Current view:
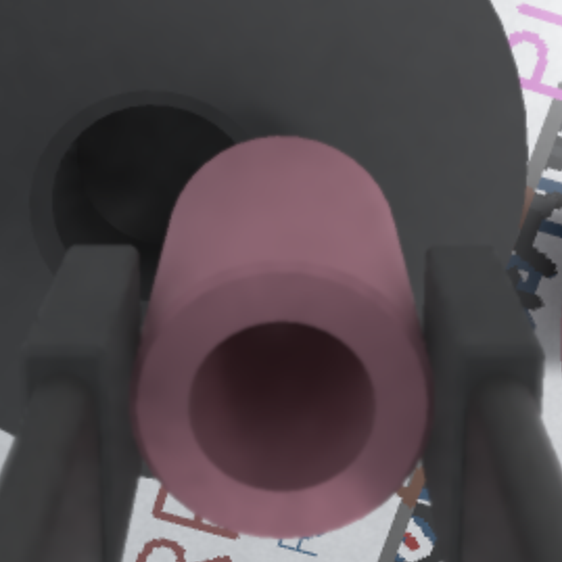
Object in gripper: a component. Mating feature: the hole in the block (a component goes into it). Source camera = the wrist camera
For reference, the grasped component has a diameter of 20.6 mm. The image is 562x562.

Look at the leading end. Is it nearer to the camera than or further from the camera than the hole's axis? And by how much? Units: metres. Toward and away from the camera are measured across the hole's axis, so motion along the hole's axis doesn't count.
nearer, 0.0029 m
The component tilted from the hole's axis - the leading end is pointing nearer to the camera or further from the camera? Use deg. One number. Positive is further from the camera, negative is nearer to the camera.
0
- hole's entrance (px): [153, 211]
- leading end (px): [281, 246]
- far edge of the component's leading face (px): [264, 350]
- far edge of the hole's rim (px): [140, 307]
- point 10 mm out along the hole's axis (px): [143, 245]
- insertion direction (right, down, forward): [0.00, -0.27, 0.96]
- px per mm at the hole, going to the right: 10.0
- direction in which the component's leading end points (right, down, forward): [0.00, -0.27, 0.96]
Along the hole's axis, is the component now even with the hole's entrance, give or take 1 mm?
no
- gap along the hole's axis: 0.0128 m
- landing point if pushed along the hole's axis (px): [281, 203]
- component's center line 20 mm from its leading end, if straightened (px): [281, 336]
